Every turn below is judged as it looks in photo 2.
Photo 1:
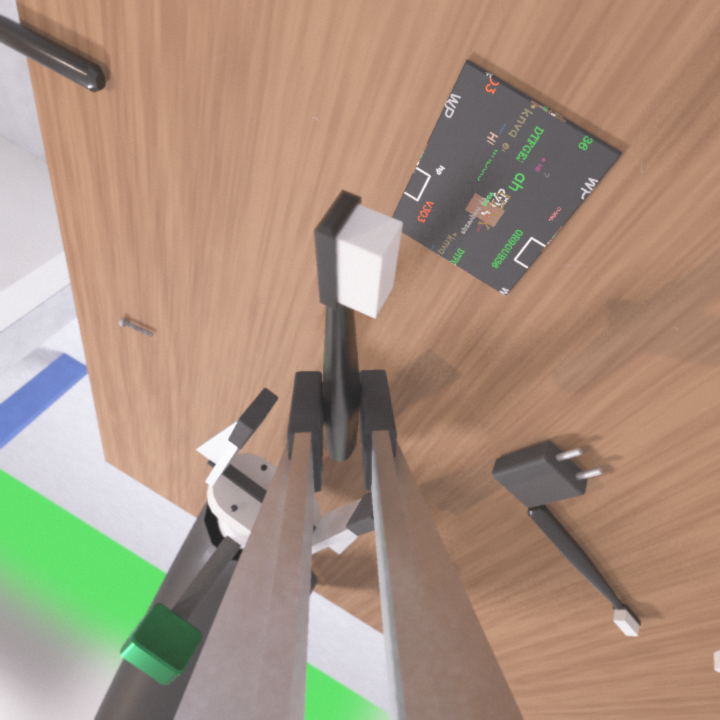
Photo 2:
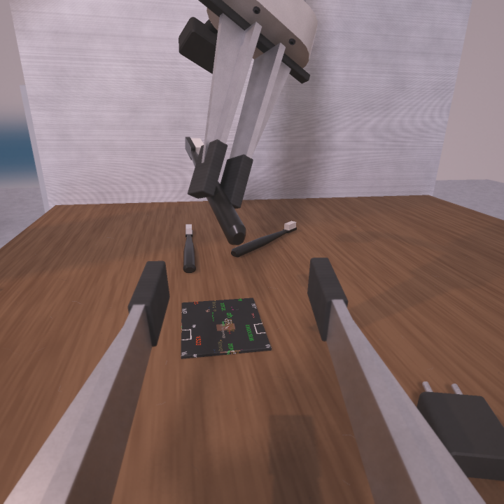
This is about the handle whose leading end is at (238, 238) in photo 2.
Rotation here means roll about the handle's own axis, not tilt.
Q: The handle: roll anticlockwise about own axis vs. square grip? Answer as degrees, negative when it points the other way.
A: 29

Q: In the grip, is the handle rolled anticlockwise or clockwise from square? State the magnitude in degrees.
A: Anticlockwise, 29°
